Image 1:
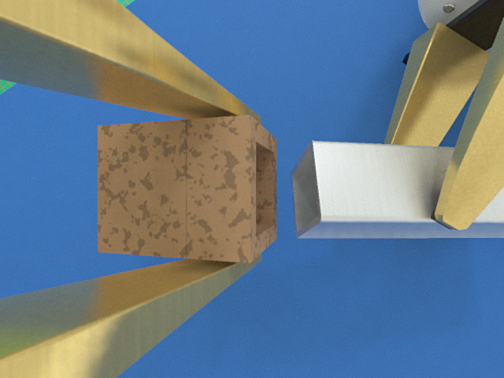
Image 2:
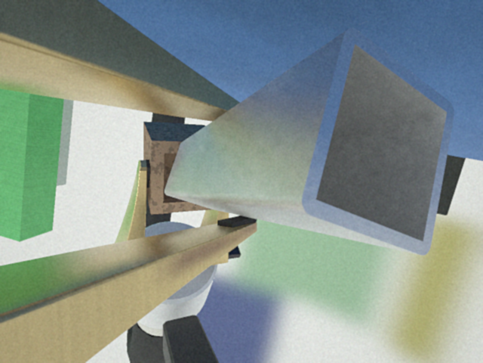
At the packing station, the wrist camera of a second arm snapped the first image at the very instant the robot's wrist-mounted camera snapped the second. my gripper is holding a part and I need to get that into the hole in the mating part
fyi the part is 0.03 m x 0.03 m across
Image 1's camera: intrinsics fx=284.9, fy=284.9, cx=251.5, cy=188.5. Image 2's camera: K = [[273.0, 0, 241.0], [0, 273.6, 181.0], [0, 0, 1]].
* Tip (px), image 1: [303, 192]
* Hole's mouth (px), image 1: [266, 189]
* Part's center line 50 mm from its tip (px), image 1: [422, 195]
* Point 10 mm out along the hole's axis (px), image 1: [293, 189]
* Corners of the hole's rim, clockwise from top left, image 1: [256, 141], [274, 152], [274, 225], [256, 236]
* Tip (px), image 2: [198, 176]
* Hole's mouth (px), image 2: [190, 178]
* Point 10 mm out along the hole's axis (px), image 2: [194, 184]
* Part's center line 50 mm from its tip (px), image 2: [235, 171]
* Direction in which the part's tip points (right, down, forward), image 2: [-0.42, 0.02, 0.91]
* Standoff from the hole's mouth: 13 mm
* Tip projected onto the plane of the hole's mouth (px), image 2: [193, 168]
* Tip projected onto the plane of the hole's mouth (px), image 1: [269, 192]
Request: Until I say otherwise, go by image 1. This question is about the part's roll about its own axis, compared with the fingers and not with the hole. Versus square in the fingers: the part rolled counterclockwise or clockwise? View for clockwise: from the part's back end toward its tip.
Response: Clockwise
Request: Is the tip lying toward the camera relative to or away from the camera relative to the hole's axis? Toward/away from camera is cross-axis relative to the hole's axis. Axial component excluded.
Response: Away
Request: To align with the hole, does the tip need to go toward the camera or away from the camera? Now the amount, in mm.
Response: Toward, 6 mm
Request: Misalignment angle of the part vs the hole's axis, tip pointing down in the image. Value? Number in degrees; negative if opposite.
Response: -1.1
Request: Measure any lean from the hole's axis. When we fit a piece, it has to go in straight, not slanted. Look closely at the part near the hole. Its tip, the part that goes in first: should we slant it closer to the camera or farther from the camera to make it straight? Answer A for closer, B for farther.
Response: B
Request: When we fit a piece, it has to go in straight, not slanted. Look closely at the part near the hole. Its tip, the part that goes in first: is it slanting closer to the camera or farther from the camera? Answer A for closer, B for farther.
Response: A
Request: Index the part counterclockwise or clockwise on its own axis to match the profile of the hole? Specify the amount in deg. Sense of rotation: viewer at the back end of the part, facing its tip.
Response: Counterclockwise, 20.8 degrees
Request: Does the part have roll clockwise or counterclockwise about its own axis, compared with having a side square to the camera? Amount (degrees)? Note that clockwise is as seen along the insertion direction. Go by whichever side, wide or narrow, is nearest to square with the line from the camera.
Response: Clockwise, 20.1 degrees
